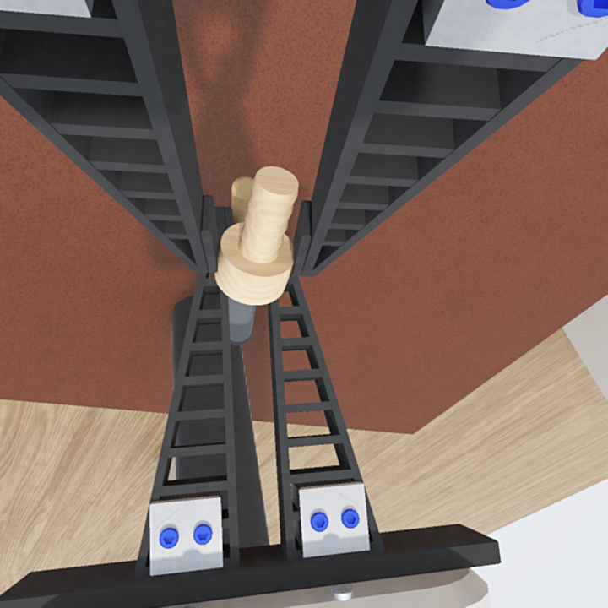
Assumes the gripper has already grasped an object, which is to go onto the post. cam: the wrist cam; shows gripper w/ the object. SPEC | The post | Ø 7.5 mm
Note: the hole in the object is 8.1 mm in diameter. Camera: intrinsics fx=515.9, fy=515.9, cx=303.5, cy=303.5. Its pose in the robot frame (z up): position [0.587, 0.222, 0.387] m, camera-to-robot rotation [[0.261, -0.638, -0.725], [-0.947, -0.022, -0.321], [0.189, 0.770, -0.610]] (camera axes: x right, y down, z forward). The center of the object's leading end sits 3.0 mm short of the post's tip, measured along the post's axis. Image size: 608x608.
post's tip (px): (245, 185)
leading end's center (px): (250, 277)
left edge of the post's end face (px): (237, 184)
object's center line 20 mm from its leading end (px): (266, 218)
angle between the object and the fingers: 24.6°
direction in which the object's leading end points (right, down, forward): [-0.26, 0.61, 0.75]
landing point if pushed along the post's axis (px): (250, 282)
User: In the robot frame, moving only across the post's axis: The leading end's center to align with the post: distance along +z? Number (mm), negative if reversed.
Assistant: -27
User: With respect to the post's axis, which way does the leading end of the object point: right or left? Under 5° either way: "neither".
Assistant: left
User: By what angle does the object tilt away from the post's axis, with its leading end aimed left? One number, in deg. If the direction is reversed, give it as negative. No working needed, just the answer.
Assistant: 7.0
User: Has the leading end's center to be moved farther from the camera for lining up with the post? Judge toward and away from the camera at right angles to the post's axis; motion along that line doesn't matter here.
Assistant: yes
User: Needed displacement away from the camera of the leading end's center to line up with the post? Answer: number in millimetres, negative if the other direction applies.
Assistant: 29
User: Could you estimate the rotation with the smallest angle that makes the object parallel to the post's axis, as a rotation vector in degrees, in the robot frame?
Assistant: [0, -17, 10]
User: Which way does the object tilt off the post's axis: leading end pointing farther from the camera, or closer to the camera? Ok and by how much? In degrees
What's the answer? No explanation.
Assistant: 18.3° closer
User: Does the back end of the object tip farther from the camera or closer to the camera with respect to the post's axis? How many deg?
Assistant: 18.3° farther
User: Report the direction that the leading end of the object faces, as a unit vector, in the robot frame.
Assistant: [-1.00, -0.01, -0.03]
